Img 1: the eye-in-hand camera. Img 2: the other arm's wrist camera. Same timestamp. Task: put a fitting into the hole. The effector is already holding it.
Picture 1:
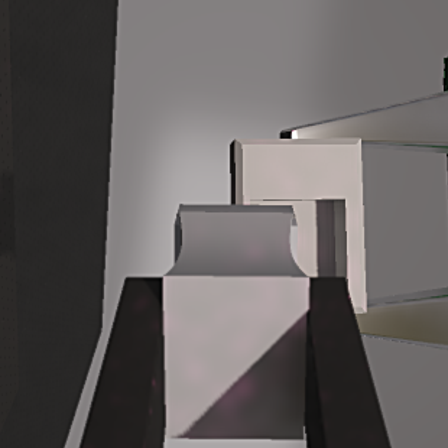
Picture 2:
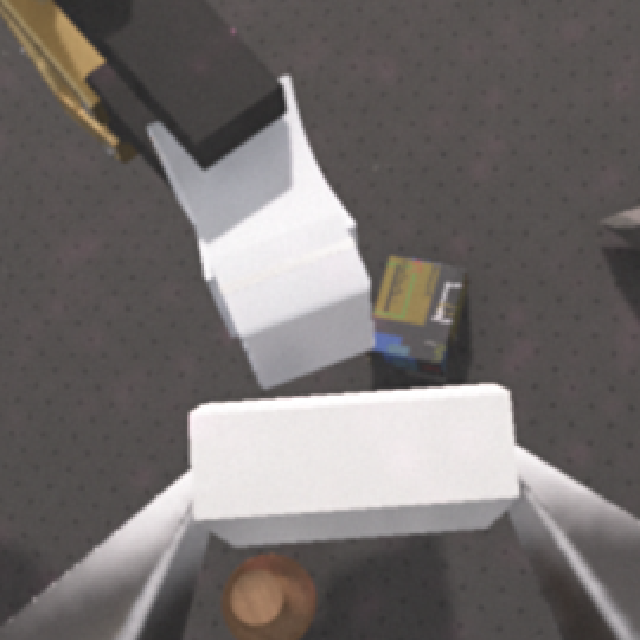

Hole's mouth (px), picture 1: (299, 248)
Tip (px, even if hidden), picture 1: (235, 256)
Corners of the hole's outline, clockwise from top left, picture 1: (249, 199), (345, 198), (348, 296), (251, 299)
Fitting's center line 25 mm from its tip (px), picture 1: (235, 299)
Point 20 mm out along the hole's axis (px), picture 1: (314, 251)
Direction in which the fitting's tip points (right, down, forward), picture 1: [0.00, -0.20, 0.98]
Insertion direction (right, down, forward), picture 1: [-0.10, 0.11, 0.99]
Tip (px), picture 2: (313, 343)
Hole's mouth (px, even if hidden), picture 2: (317, 425)
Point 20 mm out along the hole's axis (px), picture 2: (309, 314)
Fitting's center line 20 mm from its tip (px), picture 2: (279, 259)
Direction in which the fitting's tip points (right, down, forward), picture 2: [0.37, 0.90, -0.22]
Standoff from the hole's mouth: 22 mm
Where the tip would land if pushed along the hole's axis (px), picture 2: (320, 451)
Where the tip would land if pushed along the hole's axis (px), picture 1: (227, 251)

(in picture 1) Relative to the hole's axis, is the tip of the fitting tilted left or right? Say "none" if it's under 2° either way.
Right

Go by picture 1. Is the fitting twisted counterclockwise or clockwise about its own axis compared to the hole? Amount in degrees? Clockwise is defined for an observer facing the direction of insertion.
Clockwise, 1°

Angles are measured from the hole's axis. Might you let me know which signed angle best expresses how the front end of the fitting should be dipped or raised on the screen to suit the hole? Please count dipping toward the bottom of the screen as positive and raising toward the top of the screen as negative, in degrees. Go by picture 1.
+18°

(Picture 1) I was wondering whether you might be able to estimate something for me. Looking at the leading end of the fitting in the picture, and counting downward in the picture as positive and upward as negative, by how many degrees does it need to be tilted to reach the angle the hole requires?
+18°

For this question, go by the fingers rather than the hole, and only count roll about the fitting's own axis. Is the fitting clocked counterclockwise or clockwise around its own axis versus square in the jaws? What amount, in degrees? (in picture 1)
Clockwise, 1°

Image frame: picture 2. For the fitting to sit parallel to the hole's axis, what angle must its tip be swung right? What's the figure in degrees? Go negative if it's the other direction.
-17

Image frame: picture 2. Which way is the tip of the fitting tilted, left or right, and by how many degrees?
Right, 17 degrees

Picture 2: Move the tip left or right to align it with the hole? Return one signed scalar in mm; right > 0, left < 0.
0
